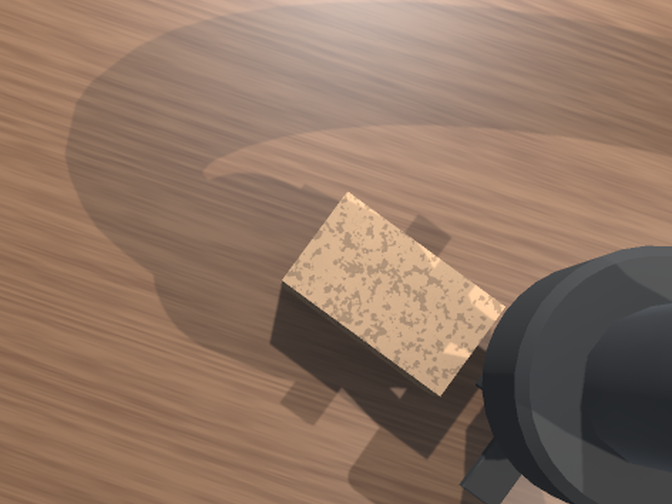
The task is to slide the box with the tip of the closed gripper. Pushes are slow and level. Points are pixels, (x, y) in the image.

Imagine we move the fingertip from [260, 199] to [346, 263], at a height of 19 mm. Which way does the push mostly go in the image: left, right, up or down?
right

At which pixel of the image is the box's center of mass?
[389, 295]

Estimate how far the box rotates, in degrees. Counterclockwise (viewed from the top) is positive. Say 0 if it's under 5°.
0
